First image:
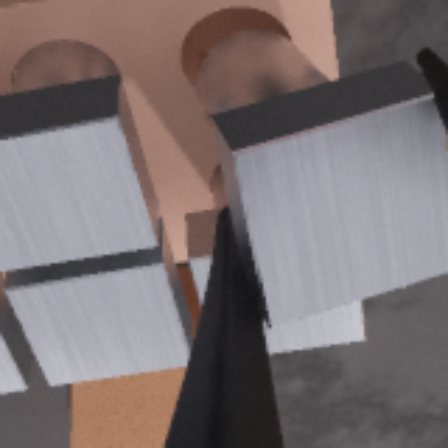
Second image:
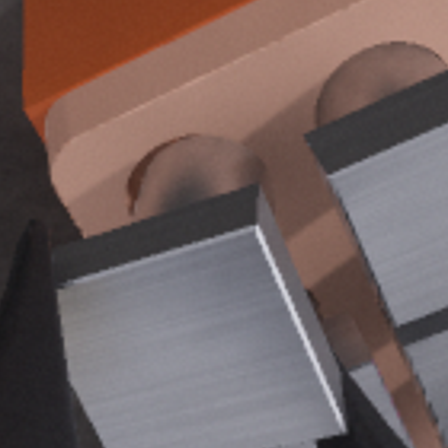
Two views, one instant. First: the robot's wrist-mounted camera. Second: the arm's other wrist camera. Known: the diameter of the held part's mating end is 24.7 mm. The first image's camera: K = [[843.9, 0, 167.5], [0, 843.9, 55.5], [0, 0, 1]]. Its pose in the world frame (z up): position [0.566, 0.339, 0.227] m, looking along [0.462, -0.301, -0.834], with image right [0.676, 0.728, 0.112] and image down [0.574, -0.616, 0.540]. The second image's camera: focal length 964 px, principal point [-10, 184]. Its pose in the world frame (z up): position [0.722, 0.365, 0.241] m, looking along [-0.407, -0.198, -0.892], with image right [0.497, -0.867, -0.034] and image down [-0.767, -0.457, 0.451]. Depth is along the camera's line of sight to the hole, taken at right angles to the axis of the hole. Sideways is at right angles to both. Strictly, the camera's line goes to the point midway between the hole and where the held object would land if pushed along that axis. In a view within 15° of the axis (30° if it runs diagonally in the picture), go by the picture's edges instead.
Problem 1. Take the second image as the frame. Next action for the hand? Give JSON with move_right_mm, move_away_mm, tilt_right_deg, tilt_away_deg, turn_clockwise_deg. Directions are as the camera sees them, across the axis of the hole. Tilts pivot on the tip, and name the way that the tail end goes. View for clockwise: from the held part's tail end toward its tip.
{"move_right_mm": -2.7, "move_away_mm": 2.4, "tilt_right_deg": 12, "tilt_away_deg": 12, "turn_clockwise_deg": 0}
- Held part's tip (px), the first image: [251, 82]
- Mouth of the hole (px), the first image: [236, 55]
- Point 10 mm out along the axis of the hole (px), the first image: [241, 81]
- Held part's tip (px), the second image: [207, 196]
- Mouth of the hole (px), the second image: [190, 191]
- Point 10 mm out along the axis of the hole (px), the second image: [200, 219]
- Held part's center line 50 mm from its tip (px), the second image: [185, 343]
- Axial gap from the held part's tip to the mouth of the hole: 0.0070 m
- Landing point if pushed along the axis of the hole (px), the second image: [199, 177]
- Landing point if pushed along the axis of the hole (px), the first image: [248, 64]
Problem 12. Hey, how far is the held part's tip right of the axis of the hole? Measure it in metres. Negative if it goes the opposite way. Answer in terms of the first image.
0.0021
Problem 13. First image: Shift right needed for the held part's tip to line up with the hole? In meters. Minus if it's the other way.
-0.0021
